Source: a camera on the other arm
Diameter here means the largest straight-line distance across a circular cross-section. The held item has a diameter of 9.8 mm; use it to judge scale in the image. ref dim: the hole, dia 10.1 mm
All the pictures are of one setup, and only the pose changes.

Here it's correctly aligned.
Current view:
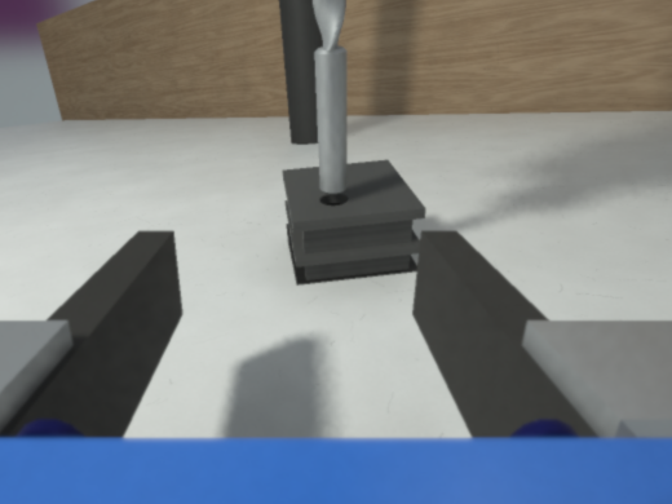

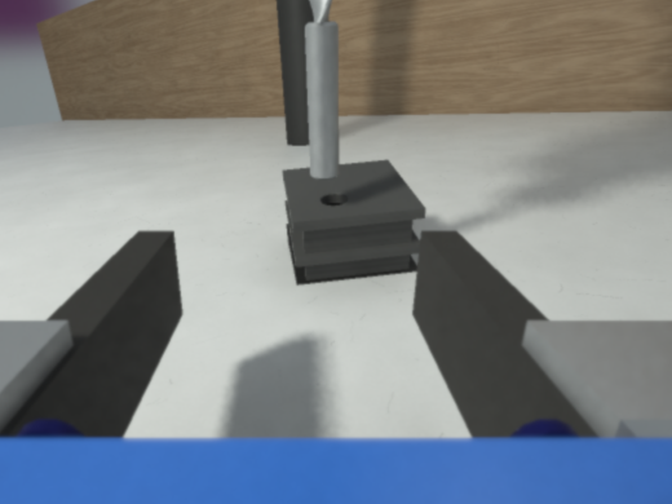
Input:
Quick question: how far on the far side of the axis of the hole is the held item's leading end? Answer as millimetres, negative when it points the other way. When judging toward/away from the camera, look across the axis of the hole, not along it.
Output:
-5.0

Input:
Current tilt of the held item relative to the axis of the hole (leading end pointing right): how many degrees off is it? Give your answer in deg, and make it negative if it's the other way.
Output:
-1

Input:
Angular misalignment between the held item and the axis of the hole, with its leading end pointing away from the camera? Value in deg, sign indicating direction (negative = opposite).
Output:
-5

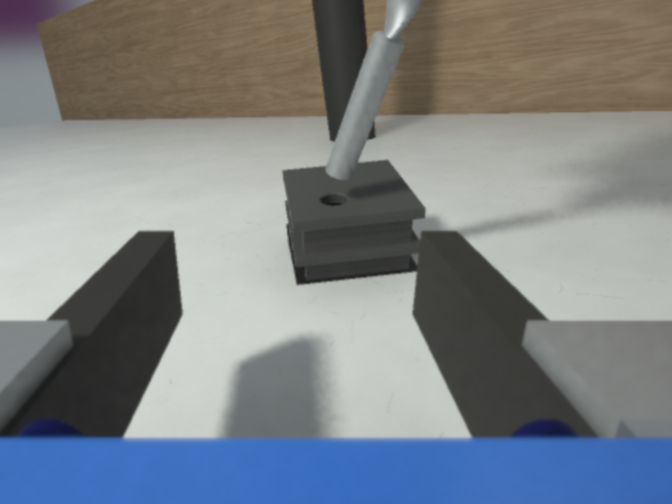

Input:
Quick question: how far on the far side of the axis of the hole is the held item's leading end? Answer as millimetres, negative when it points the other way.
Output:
-0.2

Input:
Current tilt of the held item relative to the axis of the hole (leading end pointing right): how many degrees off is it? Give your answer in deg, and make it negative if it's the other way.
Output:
-20

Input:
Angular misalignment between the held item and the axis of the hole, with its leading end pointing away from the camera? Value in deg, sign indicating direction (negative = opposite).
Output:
+3
